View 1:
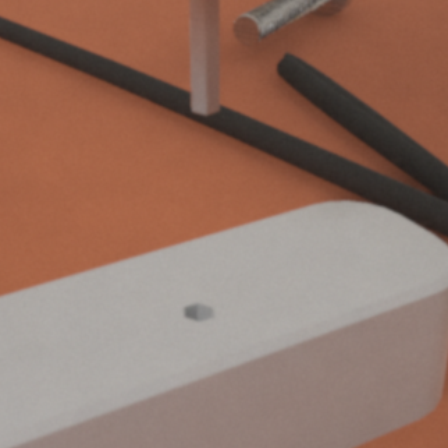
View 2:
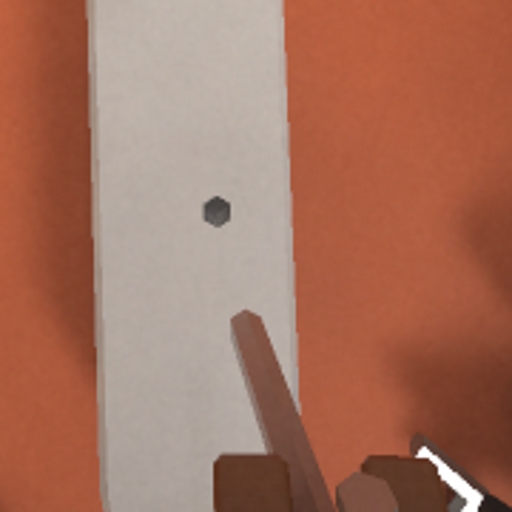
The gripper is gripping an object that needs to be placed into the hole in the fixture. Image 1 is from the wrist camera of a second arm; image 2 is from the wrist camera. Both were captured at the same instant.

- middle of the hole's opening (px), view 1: (198, 312)
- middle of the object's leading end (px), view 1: (205, 108)
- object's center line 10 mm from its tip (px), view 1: (204, 40)
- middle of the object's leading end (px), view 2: (244, 325)
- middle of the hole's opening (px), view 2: (217, 211)
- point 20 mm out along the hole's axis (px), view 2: (232, 274)
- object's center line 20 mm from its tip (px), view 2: (295, 467)
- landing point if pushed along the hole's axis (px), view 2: (217, 212)
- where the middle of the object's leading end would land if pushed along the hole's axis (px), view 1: (198, 312)
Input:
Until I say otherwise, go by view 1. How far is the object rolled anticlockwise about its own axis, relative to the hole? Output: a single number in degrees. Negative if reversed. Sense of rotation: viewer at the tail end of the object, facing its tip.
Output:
0.0
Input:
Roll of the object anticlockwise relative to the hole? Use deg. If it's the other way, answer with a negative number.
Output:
0.0
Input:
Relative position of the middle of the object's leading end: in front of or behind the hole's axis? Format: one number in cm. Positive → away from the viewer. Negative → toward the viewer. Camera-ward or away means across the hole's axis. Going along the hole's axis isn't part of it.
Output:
0.0
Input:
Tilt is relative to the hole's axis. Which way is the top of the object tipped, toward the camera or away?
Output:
toward
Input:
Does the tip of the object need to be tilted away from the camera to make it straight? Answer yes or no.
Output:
no
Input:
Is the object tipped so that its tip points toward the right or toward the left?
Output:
Its tip points toward the right.
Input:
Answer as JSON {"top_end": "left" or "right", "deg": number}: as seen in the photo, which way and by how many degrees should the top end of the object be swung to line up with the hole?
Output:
{"top_end": "right", "deg": 2.2}
